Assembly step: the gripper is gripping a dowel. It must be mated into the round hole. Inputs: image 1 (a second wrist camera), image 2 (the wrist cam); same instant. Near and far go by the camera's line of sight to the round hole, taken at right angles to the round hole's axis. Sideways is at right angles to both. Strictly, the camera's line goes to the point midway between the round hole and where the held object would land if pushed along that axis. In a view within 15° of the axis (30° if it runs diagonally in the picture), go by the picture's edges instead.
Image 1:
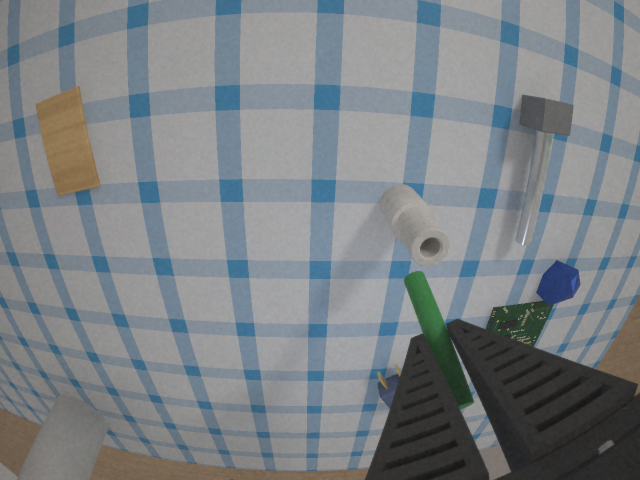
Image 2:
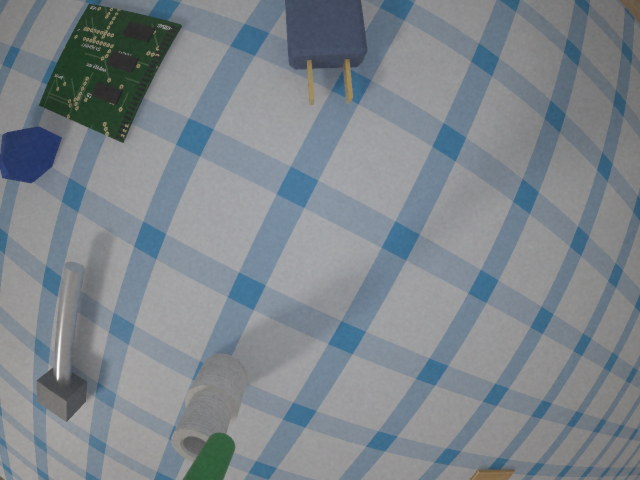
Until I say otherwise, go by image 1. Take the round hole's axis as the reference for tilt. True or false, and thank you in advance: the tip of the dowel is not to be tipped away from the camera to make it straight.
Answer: False
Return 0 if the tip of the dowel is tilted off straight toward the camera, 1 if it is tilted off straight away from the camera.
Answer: 0
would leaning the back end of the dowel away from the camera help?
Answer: no
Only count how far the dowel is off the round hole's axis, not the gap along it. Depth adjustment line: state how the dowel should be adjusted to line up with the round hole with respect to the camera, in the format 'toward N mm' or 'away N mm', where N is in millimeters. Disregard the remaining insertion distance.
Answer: toward 4 mm
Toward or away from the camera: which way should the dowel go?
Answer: Toward the camera
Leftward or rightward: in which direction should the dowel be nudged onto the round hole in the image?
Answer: Rightward
